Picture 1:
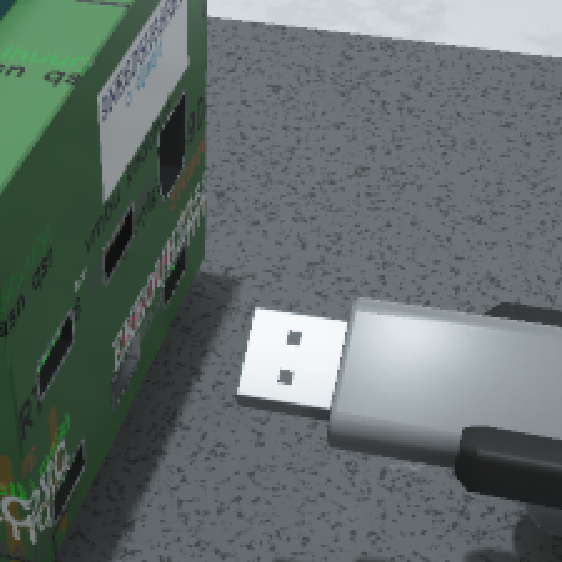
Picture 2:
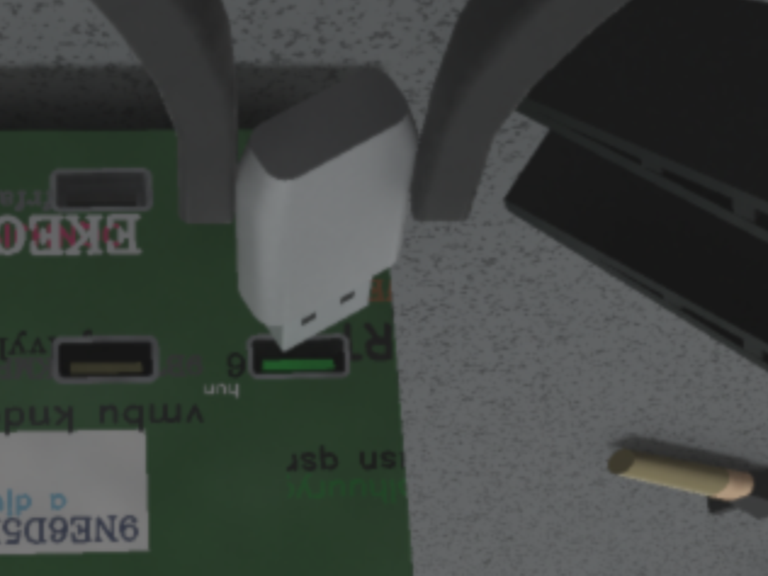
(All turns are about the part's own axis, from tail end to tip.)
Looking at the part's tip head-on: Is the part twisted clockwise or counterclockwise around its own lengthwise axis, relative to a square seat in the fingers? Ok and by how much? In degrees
30° clockwise
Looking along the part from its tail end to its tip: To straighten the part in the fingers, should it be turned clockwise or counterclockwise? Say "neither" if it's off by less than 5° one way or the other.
clockwise
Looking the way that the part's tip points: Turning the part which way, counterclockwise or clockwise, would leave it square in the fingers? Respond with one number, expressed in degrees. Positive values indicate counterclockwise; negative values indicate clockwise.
-30
